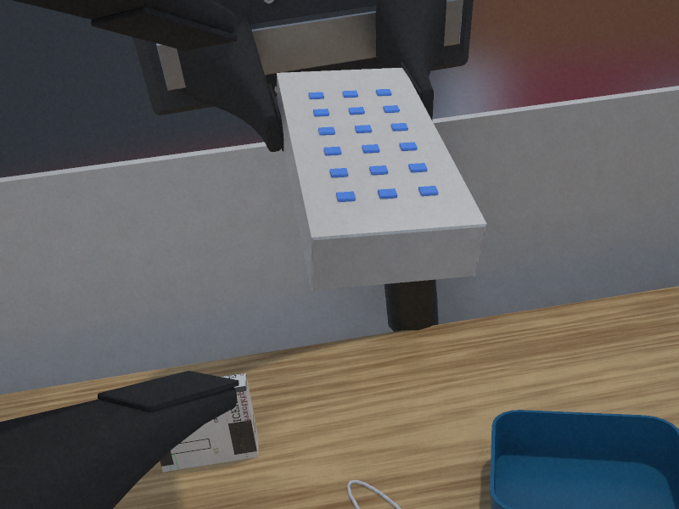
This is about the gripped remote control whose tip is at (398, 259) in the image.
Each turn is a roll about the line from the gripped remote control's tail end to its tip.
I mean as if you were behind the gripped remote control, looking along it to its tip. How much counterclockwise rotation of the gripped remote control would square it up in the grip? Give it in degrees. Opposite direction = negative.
-5.4
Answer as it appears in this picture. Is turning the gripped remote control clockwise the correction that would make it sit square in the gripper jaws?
No
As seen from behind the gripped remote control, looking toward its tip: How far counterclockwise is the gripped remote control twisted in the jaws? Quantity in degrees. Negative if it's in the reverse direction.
5.4
